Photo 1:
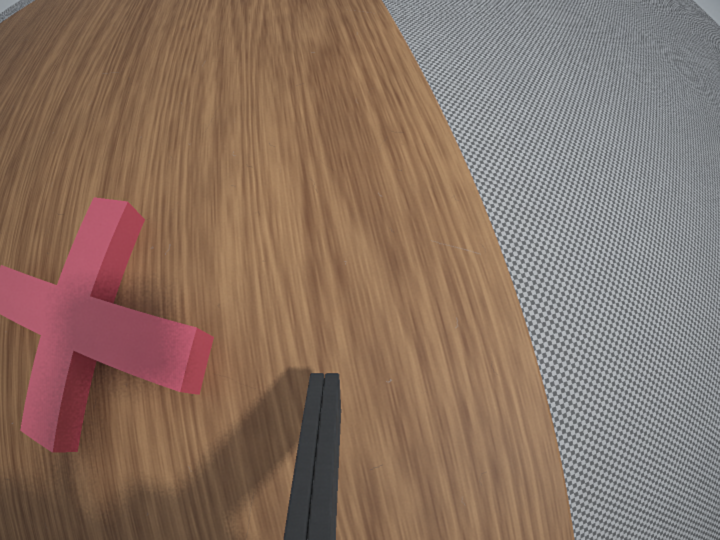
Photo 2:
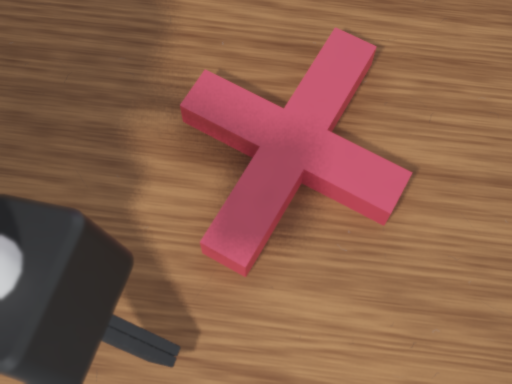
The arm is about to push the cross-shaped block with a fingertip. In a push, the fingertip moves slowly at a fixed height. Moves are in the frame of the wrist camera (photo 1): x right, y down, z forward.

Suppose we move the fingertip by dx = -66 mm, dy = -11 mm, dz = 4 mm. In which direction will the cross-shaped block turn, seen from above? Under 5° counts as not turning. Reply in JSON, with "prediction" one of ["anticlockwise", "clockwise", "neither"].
{"prediction": "neither"}

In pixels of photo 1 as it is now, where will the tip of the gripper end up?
[140, 344]

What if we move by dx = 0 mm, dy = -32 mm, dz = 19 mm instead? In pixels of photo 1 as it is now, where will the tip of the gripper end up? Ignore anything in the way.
[330, 281]

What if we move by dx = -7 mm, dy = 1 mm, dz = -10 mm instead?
[299, 407]

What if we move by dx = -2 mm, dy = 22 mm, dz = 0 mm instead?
[323, 453]
